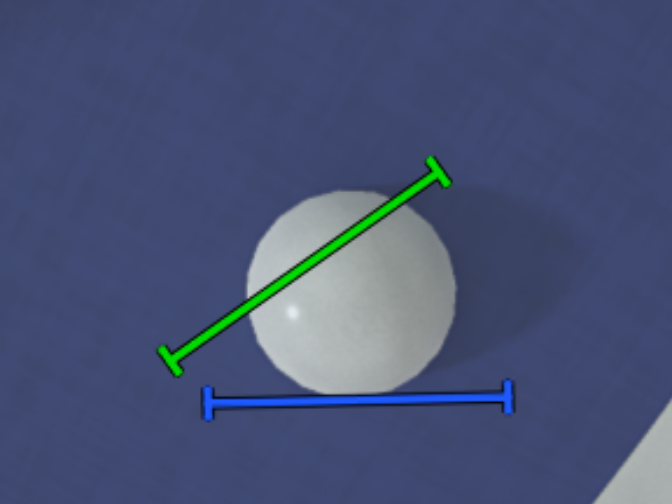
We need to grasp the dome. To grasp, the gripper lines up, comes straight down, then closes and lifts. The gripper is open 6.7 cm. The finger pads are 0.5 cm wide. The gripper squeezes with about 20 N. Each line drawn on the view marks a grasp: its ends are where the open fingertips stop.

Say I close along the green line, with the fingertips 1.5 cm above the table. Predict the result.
It slips out as the fingers close.
